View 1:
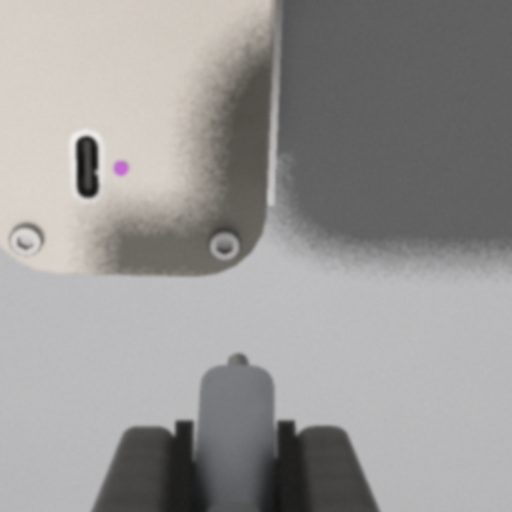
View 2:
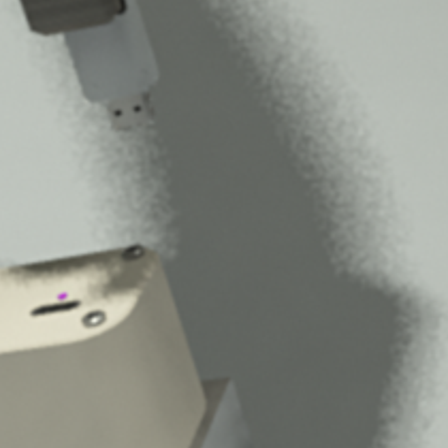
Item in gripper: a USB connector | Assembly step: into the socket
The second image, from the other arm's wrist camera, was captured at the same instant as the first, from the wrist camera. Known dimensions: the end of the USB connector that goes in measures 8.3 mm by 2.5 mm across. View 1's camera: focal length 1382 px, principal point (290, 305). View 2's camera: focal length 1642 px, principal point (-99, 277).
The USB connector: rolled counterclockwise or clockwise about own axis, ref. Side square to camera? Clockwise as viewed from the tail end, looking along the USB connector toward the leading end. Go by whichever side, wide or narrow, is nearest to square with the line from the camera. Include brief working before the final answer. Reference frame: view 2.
Across its leading end, its midline runs from (113, 129) to (156, 120)
Square to the camera, that would run from (112, 132) to (156, 117)
So it's rolled about 20° clockwise
So: clockwise
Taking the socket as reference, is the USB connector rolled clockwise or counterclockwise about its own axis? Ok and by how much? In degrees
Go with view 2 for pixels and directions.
counterclockwise, 1 deg
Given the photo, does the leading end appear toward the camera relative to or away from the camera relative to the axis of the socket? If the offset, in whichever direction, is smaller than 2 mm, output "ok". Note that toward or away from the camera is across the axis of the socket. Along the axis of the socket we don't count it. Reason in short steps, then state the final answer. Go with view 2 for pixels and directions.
View 2: leading end at (134, 125), socket at (55, 308)
View 1: leading end at (238, 382), socket at (87, 167)
Let g be the gap along the axis, d the offset away from view 2's camera, and s the offset to the right in view 2
s ≈ 23.8 mm
In view 2 it looks 26.4 mm out along the axis: 0.93 g + 0.38 d - 0.02 s = 26.4
In view 1 it looks 23.2 mm across the axis (right is positive): 0.8 d + 0.6 s = 23.2
Solving: g = 24.3 mm, d = 11.1 mm
So: away
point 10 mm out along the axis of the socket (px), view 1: (80, 196)
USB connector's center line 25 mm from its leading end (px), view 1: (234, 503)
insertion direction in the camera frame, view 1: [-0.04, -0.45, 0.89]
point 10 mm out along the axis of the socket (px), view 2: (38, 259)
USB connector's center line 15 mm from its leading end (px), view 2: (109, 48)
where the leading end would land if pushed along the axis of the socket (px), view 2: (173, 245)
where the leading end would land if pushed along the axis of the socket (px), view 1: (236, 291)
